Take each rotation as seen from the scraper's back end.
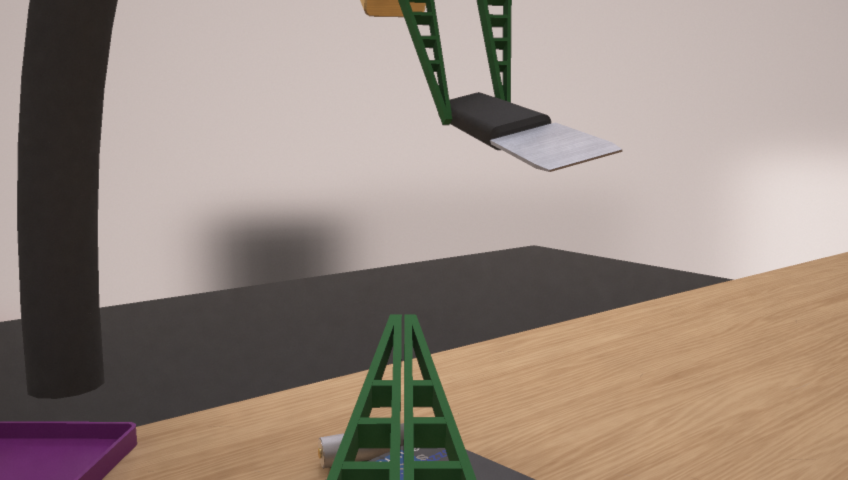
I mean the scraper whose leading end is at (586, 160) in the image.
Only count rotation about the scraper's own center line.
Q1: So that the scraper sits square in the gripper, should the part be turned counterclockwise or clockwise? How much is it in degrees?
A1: 14.2° counterclockwise
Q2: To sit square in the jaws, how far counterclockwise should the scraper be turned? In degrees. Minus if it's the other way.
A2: 14.2
